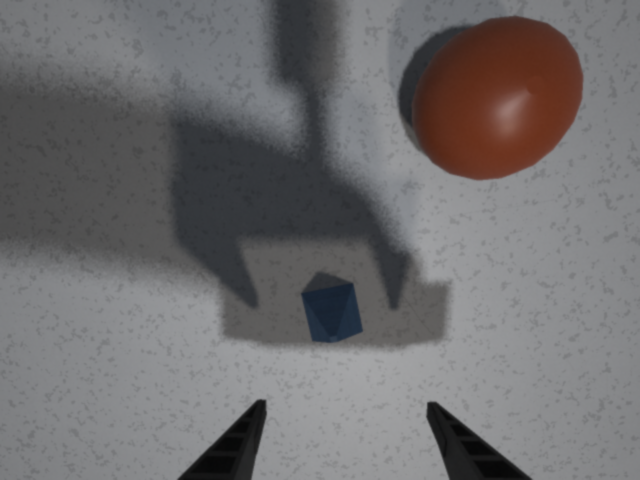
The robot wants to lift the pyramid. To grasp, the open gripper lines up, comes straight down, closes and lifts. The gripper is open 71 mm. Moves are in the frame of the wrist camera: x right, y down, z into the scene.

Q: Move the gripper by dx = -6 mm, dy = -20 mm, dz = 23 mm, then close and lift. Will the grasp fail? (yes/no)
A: yes

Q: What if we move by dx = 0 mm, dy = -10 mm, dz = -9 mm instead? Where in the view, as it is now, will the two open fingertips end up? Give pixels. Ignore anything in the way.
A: [263, 393] and [433, 395]

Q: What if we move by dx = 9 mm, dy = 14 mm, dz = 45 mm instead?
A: [295, 391] and [416, 392]

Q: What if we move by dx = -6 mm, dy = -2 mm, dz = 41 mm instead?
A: [268, 367] and [392, 368]

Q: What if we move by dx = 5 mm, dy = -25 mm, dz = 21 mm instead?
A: [282, 335] and [422, 337]
